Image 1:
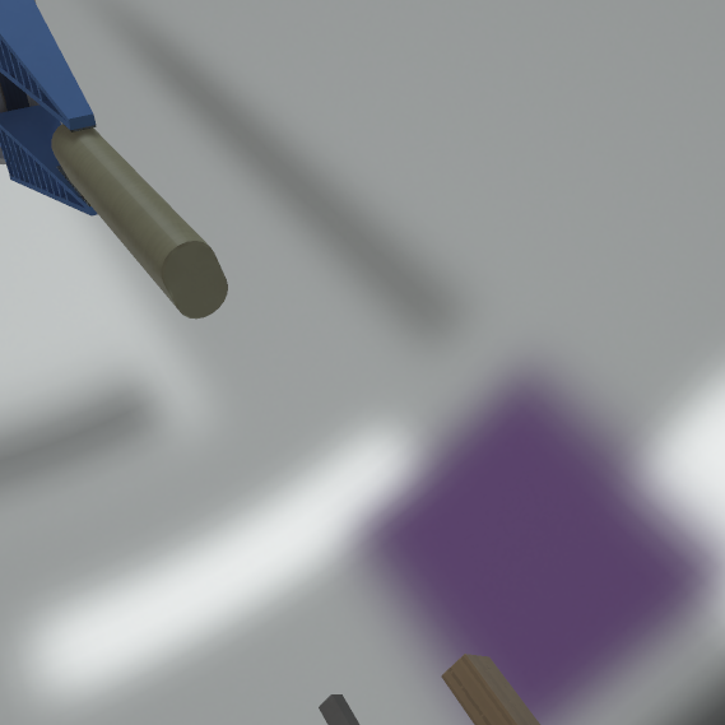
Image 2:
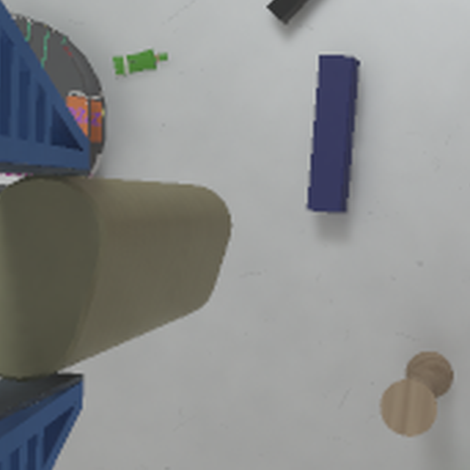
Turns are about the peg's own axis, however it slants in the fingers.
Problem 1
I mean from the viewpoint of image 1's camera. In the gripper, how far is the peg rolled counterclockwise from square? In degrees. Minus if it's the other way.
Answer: 16.1
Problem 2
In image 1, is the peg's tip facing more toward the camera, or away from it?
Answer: Toward
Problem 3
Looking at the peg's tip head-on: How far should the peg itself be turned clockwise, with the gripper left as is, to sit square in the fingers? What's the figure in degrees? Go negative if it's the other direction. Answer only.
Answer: 16.1
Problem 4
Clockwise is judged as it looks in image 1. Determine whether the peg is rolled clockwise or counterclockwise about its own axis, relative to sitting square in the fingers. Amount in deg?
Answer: Counterclockwise, 16.1°
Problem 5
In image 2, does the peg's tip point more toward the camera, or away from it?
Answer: Away
